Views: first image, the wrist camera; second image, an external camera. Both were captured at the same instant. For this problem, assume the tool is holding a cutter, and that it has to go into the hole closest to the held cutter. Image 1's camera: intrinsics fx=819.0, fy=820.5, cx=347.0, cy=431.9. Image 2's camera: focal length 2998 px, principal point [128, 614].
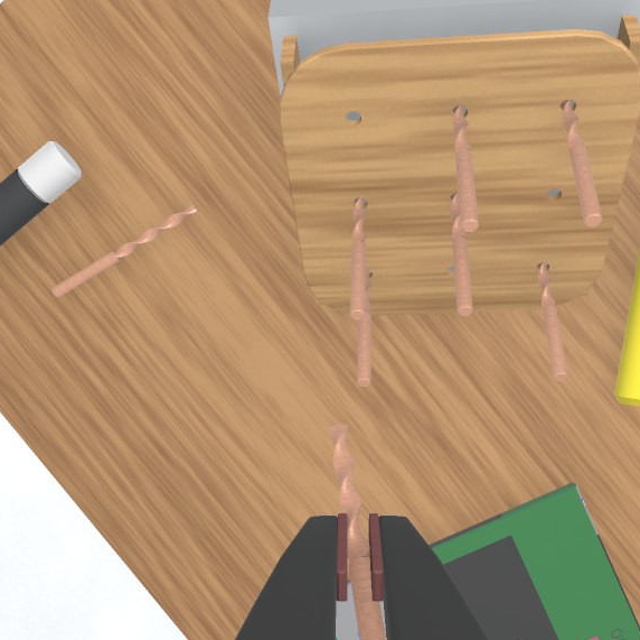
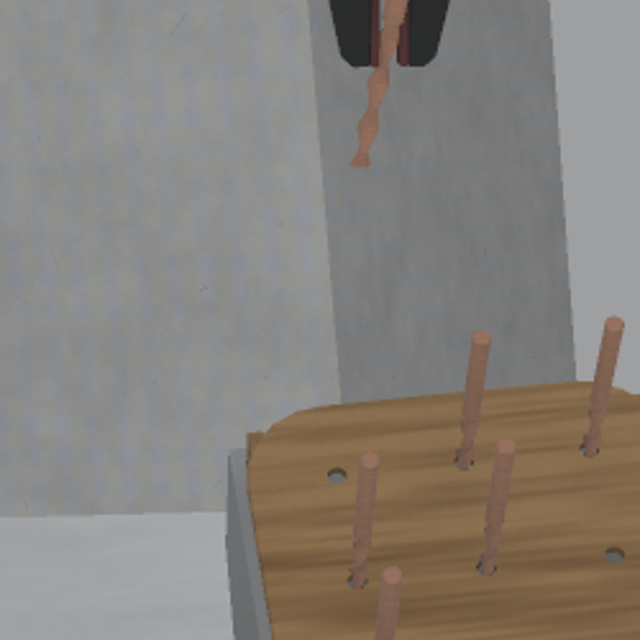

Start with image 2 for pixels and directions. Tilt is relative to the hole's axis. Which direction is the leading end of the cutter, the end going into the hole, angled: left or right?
left
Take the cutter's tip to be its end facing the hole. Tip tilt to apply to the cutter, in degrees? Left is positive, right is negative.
-6°
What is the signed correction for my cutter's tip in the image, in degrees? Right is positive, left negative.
6°
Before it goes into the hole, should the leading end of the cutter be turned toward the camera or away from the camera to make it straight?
away
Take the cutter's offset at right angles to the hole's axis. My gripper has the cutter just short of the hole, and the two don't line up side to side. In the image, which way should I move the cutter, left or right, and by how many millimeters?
Right, 1 mm
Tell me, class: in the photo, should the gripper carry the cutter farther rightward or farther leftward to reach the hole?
It should carry it farther rightward.
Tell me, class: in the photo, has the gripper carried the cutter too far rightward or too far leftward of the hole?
It has carried it too far leftward.
